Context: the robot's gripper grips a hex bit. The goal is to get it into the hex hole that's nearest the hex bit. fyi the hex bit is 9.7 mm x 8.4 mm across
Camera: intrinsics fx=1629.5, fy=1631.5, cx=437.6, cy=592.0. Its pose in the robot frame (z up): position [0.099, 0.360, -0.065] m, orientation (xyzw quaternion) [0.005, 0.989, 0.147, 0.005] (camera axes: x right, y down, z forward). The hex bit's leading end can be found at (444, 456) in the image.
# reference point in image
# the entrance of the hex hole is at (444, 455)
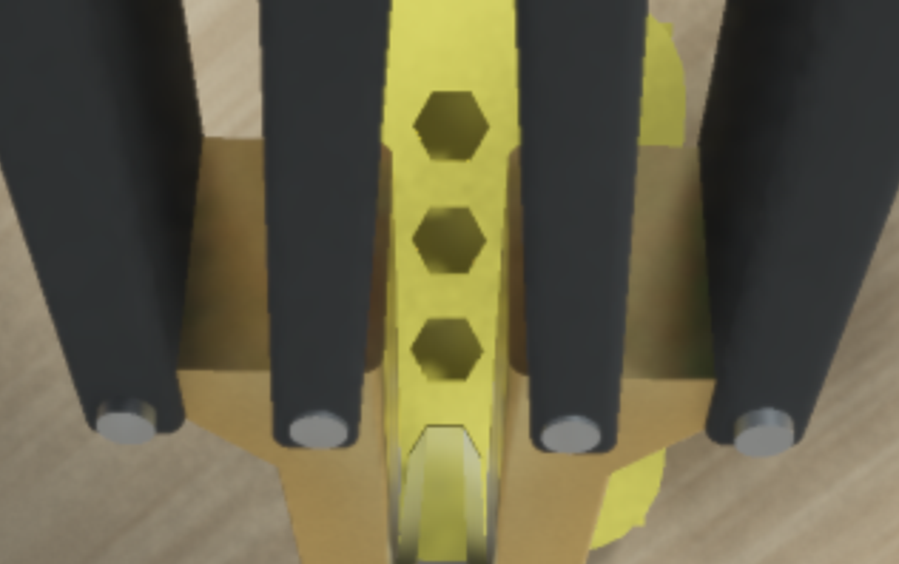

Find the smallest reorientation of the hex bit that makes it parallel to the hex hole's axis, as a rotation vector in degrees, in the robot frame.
[0, 0, 0]
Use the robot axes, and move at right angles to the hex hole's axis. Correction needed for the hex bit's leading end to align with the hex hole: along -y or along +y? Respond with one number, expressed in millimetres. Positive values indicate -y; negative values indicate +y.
0
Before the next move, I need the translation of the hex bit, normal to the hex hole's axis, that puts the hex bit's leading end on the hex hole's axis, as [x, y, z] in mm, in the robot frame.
[0.0, 0.0, 0.0]
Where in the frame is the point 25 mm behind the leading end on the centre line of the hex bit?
(443, 498)
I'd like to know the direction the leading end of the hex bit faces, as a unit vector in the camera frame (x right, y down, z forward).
[0.01, -0.29, 0.96]
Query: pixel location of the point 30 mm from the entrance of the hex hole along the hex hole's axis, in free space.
(443, 508)
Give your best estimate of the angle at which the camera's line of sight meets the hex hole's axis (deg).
12
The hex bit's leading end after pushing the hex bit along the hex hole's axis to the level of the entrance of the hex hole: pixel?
(444, 456)
